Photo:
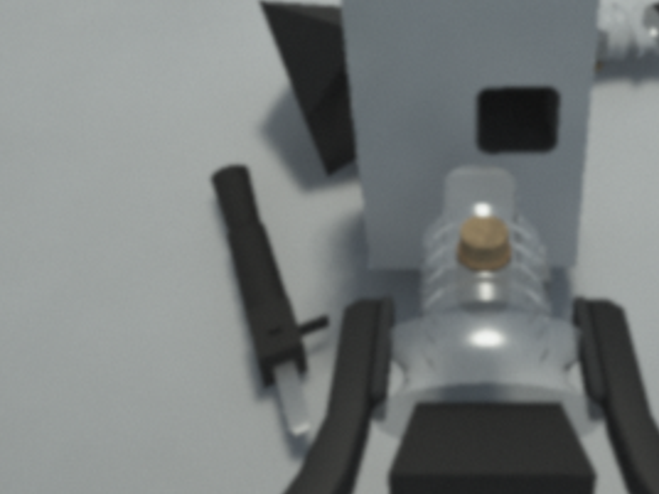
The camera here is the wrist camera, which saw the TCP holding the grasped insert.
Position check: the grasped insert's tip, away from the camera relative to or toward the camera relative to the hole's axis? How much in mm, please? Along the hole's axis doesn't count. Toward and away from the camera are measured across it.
Away, 7.9 mm
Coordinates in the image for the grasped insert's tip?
(478, 176)
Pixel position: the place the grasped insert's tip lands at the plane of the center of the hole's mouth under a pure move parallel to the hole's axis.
(477, 158)
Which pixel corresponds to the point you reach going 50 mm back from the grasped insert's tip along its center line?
(488, 438)
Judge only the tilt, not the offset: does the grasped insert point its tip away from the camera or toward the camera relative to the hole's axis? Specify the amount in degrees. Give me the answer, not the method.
Away, 2°
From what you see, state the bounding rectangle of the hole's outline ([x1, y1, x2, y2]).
[479, 88, 557, 151]
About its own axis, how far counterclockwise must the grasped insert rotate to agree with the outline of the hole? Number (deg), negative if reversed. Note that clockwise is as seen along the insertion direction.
1
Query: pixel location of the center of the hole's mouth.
(517, 121)
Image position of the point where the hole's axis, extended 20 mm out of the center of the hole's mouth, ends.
(527, 195)
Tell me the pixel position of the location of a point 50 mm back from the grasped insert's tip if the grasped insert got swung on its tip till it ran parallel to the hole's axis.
(489, 448)
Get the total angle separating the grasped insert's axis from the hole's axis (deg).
2°
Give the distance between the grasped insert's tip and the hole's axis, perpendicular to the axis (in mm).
11.2 mm
